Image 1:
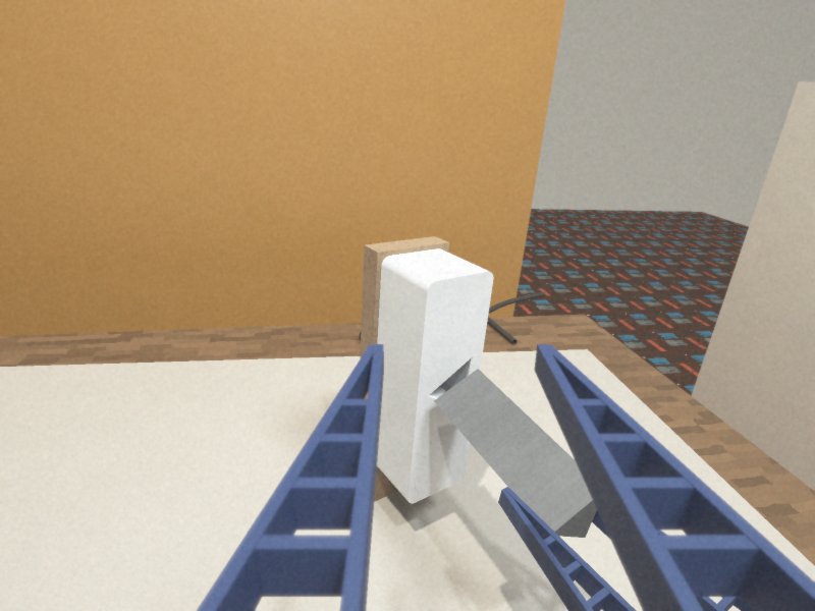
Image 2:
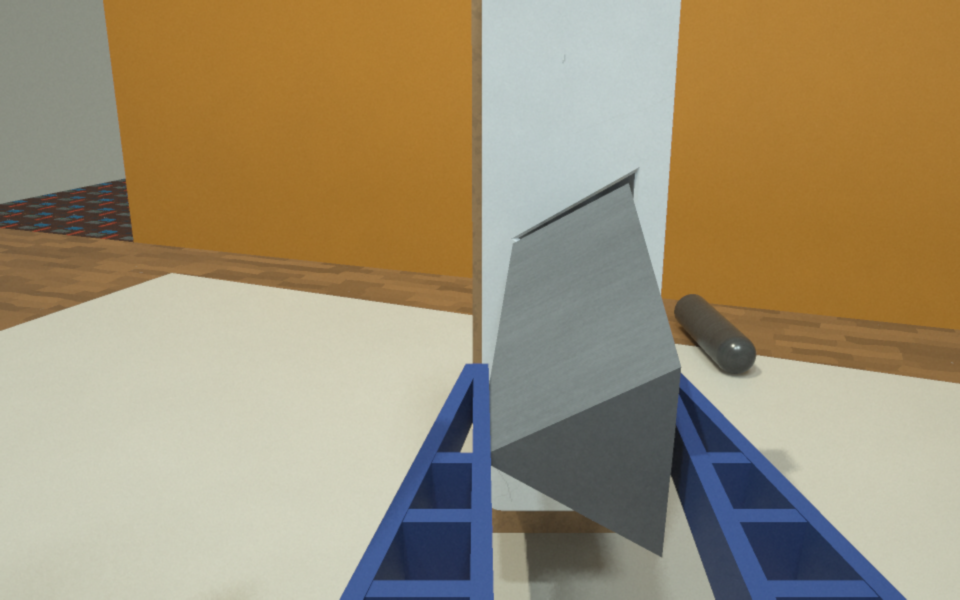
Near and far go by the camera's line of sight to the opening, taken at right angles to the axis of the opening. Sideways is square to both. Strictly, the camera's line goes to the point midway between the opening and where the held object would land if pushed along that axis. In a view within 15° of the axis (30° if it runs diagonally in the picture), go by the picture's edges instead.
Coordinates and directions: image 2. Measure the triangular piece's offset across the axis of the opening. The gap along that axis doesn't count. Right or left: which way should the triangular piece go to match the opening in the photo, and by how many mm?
Right, 2.1 mm

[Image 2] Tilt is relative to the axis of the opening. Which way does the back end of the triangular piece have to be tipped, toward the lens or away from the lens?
Toward the lens

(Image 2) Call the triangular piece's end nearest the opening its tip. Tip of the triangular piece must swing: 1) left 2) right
1
